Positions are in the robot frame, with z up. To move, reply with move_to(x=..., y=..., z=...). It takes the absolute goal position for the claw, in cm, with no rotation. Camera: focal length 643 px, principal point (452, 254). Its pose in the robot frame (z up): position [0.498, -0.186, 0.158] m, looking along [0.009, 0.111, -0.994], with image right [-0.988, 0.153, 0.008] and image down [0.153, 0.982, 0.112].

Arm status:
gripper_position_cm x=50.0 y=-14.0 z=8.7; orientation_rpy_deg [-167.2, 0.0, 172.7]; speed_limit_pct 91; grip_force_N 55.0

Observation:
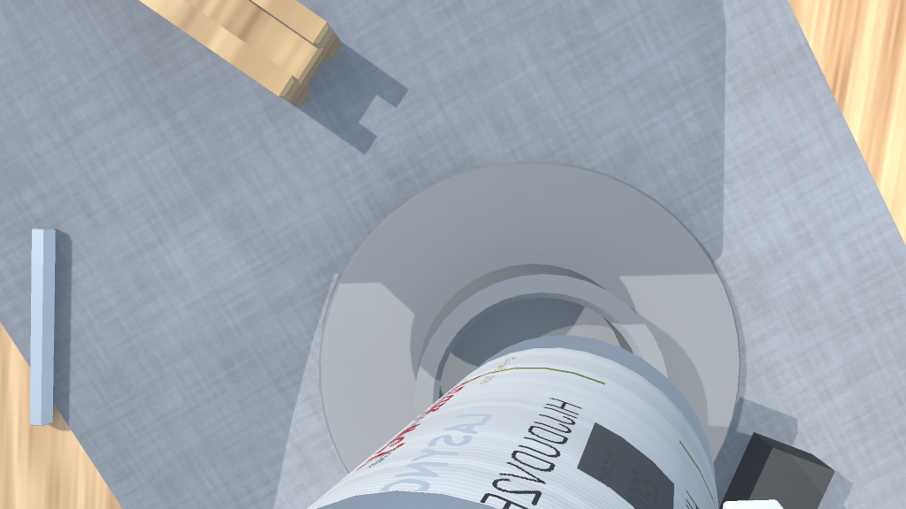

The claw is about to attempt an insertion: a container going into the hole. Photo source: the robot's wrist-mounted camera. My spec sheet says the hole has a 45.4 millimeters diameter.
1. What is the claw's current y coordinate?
-14.0 cm

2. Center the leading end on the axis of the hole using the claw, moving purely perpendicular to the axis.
move_to(x=50.0, y=-13.8, z=8.7)
